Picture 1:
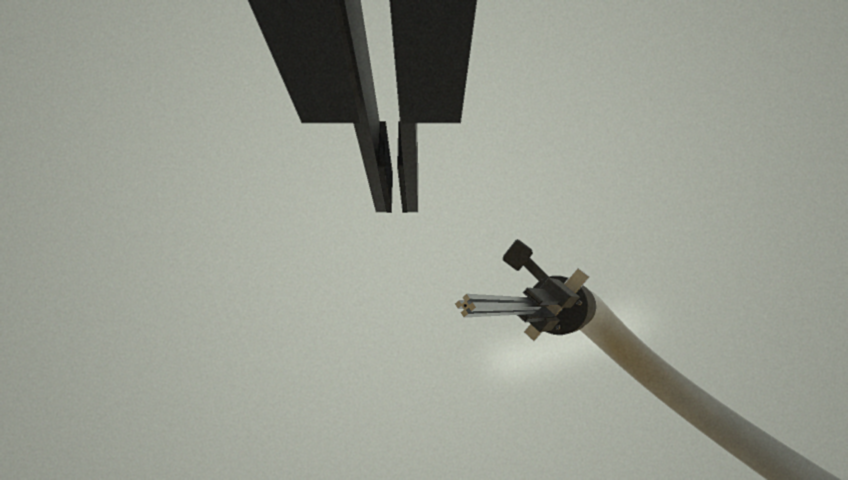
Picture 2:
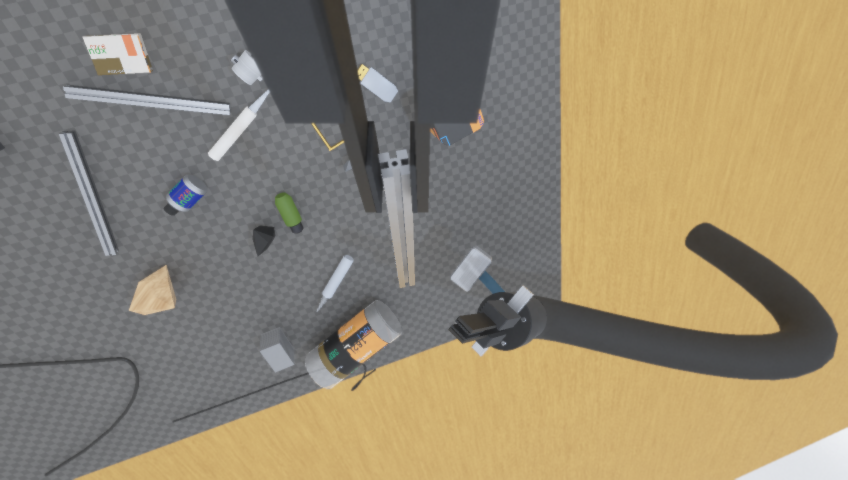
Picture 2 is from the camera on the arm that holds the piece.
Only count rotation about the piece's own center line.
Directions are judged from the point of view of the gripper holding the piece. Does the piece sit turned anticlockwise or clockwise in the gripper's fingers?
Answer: Anticlockwise
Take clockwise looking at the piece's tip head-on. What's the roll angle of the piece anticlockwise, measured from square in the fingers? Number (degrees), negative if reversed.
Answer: -12
